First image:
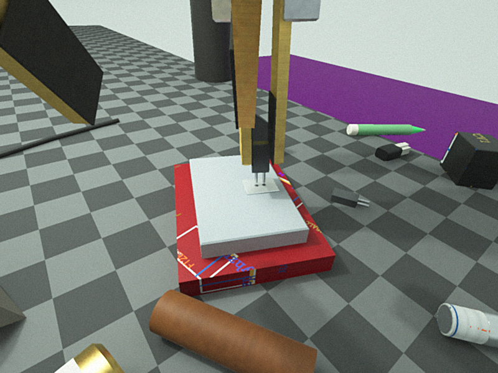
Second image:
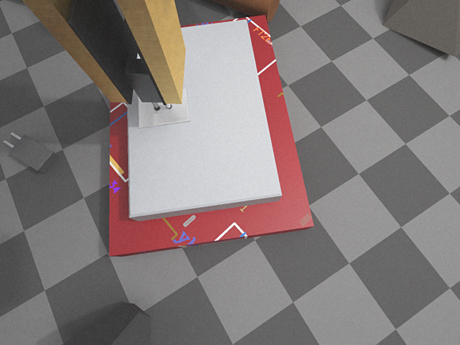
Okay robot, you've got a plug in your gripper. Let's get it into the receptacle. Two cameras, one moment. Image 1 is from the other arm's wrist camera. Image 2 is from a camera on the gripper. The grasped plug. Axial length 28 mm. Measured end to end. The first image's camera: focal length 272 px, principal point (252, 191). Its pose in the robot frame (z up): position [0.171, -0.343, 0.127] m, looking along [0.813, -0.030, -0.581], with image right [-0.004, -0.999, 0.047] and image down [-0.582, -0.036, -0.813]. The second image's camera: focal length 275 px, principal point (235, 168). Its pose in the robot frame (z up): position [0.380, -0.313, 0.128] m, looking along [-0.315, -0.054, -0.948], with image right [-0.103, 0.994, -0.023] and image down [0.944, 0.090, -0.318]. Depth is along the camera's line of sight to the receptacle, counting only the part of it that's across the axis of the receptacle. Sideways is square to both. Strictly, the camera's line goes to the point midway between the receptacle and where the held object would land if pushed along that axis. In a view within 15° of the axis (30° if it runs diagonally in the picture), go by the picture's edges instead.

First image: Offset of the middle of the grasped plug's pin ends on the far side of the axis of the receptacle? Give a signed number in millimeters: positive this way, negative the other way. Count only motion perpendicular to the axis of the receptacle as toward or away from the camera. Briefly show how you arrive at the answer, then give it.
The first image: bottom at (259, 182), receptacle at (260, 184)
The second image: bottom at (162, 105), receptacle at (162, 106)
Let g be the gap along the axis, d the offset away from the first image's camera, and s the offset to the right in the first image
s ≈ -0.3 mm
In the first image it looks 1.7 mm out along the axis: 0.83 g + 0.56 d = 1.7
In the second image it looks 0.5 mm out along the axis: 0.57 g - 0.65 d + 0.51 s = 0.5
Solving: g = 1.7 mm, d = 0.5 mm
Final answer: 0.5
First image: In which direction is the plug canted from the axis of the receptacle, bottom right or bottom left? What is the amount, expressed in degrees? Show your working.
Bottom at (259, 182)
20 mm back along its center line: (260, 154)
If it were straight, that would be at (262, 155)
The difference has a component of 1.8 px left
At about 1.61 px/mm, that's 1.8 / 1.61 = 1.1 mm
Its upper end leans asin(1.1 / 20) = 3° that way, so its bottom points right
Final answer: Right, 3°
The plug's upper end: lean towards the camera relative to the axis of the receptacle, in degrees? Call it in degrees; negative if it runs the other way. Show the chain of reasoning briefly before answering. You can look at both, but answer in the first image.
If it were straight, the plug would be seen about 56° from end-on
It's seen about 61° from end-on
Its upper end leans 61 - 56 = 5° away from the camera, so its bottom points towards the camera
Final answer: -5
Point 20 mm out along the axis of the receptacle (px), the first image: (262, 158)
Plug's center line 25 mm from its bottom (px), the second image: (144, 71)
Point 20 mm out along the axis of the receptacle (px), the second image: (147, 77)
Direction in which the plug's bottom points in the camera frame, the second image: [-0.02, 0.24, 0.97]
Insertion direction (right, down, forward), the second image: [0.02, 0.32, 0.95]
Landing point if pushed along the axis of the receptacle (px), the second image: (163, 108)
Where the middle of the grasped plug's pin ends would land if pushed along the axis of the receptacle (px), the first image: (259, 184)
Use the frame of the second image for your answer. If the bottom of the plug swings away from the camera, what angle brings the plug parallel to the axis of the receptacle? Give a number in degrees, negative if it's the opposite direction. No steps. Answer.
-5
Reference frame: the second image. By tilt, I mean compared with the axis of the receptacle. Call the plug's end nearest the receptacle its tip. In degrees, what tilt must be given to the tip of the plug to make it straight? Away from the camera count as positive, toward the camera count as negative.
-5°
